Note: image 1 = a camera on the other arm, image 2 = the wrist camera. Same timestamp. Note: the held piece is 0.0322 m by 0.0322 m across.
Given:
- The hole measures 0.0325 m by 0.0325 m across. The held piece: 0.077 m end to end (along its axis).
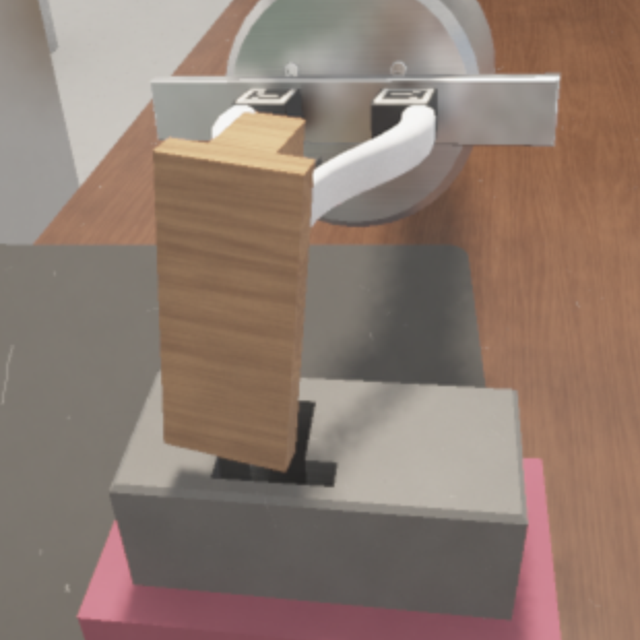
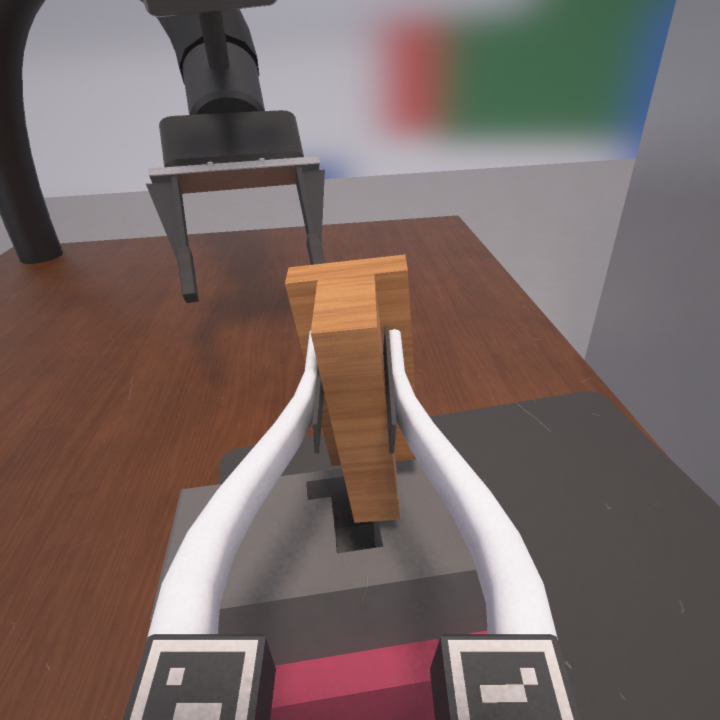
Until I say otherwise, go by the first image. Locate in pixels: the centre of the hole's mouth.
(281, 439)
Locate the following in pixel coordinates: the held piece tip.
(244, 420)
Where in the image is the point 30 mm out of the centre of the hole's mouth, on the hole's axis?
(274, 352)
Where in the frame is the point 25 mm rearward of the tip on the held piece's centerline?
(246, 340)
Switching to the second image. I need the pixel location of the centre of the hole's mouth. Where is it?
(354, 509)
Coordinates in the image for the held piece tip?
(375, 479)
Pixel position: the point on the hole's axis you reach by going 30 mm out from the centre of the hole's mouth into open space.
(349, 447)
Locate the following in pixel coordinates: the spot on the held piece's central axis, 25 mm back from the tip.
(368, 432)
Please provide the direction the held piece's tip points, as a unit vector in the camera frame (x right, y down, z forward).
[0.12, 0.76, 0.63]
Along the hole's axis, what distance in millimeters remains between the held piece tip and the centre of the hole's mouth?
9.6 mm
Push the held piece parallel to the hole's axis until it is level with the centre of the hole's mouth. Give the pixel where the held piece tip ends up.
(376, 498)
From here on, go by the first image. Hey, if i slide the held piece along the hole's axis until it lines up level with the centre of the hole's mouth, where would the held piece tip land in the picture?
(247, 446)
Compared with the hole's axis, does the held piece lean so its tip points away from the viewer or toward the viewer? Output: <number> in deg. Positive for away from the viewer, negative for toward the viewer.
-4.5
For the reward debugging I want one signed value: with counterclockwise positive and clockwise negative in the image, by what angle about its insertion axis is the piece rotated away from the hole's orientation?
-8.0°
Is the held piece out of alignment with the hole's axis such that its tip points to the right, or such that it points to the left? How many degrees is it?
Left, 6.2 degrees
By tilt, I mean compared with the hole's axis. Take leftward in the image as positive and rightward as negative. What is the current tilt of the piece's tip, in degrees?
6.2°
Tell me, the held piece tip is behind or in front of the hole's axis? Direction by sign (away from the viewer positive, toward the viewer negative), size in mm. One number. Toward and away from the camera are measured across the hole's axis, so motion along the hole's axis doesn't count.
-1.6
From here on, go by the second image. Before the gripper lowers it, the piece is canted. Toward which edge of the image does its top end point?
Left
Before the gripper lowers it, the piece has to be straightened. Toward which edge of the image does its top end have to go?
Right
